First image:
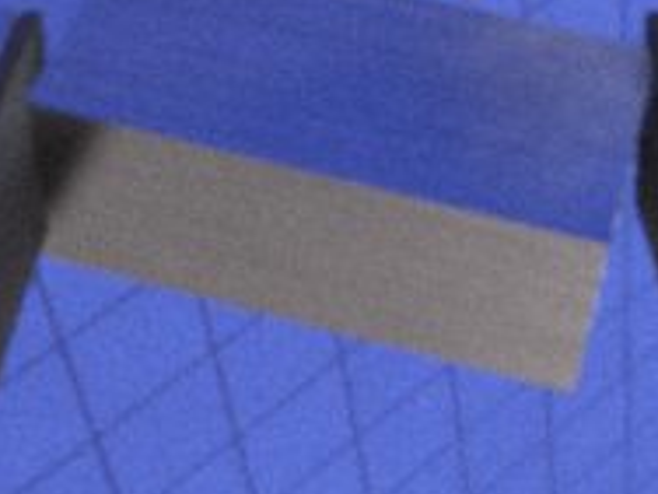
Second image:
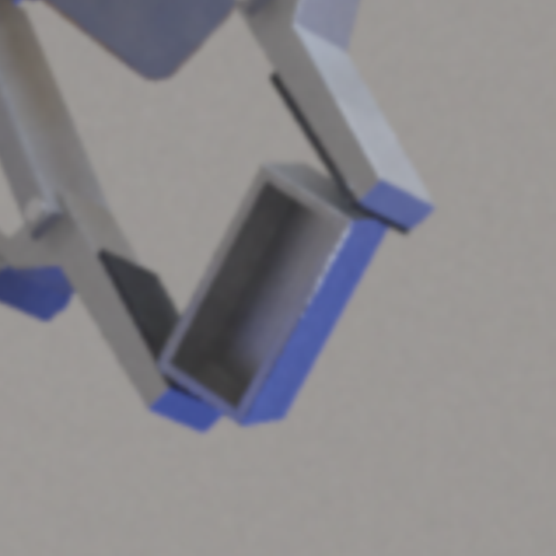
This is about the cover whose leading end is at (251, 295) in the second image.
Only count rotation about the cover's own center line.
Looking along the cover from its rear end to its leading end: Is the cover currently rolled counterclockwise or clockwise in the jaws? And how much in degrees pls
Clockwise, 16°
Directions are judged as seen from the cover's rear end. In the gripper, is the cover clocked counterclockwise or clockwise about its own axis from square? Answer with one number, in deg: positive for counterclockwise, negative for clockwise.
-16
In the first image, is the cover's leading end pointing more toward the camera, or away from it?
Away
